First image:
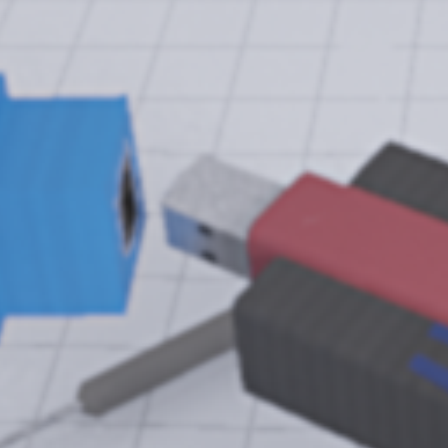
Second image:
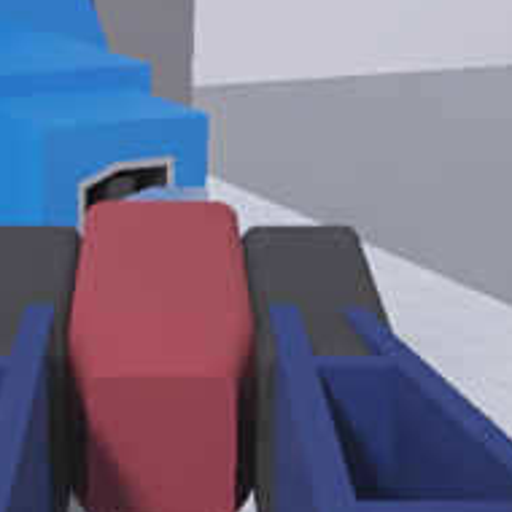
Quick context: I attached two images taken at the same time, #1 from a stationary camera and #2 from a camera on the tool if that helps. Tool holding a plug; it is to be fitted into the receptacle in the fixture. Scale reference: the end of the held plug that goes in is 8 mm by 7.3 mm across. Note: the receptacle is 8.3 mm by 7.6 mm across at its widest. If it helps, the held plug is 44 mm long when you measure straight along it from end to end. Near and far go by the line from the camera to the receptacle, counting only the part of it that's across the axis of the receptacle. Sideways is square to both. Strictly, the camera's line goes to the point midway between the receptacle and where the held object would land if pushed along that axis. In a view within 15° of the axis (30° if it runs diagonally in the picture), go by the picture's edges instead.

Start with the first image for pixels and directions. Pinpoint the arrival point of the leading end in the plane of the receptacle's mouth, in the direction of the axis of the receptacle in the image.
[127, 204]
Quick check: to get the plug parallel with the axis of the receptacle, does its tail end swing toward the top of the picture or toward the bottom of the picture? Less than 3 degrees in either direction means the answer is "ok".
up
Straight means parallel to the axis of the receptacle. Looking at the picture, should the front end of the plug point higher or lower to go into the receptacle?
lower
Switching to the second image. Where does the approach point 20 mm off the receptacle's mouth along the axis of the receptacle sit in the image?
[260, 280]
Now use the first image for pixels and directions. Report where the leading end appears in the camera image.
[183, 202]
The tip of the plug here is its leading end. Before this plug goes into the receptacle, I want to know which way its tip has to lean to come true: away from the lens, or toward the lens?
Toward the lens
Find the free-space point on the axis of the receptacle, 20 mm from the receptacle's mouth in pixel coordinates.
[323, 199]
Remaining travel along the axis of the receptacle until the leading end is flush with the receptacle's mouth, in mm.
6 mm
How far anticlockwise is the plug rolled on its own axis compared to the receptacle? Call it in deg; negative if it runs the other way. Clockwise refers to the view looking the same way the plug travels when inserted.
2
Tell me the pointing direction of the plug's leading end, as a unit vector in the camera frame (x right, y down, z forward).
[-0.83, -0.26, 0.50]
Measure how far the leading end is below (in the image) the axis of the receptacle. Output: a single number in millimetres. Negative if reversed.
0
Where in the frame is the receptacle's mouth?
[127, 204]
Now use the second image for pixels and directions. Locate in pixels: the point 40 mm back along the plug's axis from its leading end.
[161, 429]
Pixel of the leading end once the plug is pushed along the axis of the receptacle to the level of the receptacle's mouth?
[126, 218]
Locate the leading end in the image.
[161, 234]
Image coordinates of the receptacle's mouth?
[125, 218]
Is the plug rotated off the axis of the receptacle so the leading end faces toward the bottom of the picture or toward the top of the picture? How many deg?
up, 15 degrees
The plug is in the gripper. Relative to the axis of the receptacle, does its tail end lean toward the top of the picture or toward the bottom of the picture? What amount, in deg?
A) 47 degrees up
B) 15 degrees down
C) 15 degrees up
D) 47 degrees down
B
